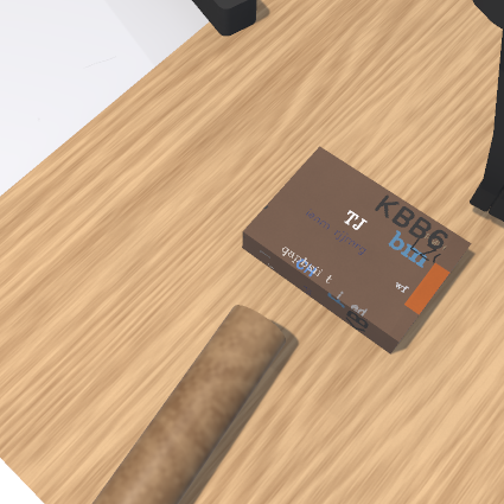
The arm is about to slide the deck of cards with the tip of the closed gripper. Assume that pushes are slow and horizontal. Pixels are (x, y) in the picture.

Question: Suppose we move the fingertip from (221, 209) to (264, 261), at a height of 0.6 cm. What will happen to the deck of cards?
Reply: It slides, and turns counterclockwise by about 20° (seen from above).
